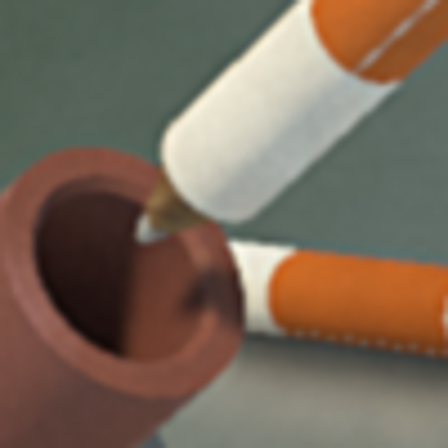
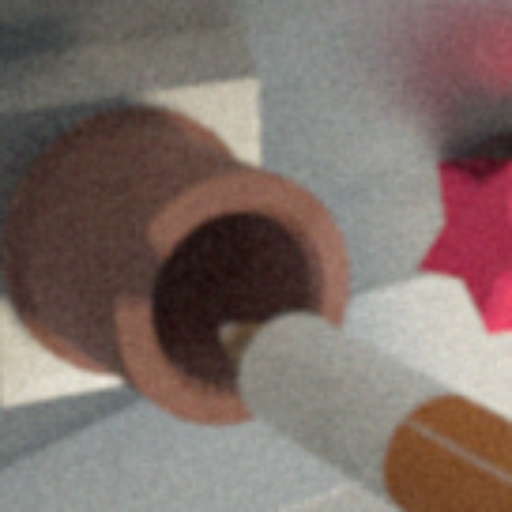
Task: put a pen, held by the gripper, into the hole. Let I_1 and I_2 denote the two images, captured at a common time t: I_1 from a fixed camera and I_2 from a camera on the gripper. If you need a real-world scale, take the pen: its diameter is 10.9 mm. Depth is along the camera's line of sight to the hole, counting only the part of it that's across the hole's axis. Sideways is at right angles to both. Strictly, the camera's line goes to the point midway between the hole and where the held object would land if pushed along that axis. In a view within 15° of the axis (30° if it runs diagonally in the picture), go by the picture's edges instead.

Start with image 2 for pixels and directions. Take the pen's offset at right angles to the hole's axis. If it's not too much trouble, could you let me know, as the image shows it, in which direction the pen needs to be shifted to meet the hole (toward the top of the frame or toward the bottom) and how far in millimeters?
Toward the top of the frame, 3 mm

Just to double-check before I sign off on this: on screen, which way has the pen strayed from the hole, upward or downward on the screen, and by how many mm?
Downward, 3 mm
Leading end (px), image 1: [142, 237]
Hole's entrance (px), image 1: [125, 270]
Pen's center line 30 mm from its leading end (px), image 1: [314, 75]
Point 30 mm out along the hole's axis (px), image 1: [296, 109]
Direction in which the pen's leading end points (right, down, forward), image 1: [-0.50, 0.48, 0.72]
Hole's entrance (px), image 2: [236, 301]
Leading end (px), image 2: [224, 331]
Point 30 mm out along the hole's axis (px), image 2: [401, 392]
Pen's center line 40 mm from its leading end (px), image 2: [454, 465]
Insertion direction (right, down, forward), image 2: [-0.41, -0.31, 0.86]
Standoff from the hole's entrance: 2 mm
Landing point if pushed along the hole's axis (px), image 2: [217, 327]
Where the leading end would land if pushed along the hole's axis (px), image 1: [133, 244]

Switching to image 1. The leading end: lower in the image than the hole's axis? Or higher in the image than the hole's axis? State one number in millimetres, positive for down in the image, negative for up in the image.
-1

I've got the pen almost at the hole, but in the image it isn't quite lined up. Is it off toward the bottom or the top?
top
